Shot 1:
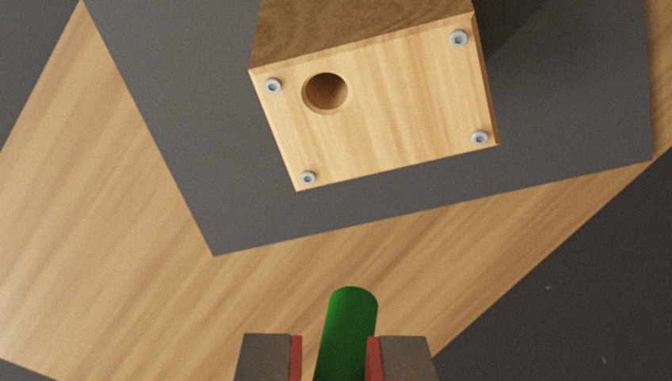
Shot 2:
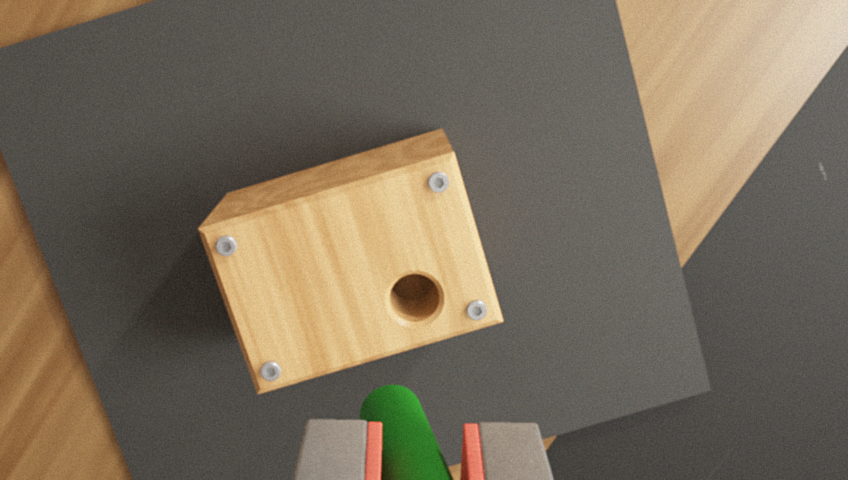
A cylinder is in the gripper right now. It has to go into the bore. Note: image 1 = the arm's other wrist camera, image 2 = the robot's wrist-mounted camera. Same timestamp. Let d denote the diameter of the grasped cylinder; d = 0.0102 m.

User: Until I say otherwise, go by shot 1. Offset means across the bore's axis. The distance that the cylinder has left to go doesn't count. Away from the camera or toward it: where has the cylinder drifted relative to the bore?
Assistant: Away from it
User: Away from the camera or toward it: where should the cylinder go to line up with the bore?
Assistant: Toward it
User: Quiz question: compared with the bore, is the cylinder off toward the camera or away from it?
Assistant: Away from it
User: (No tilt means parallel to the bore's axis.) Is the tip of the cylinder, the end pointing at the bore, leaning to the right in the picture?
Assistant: Yes
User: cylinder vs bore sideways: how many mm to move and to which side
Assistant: 6.6 mm, left
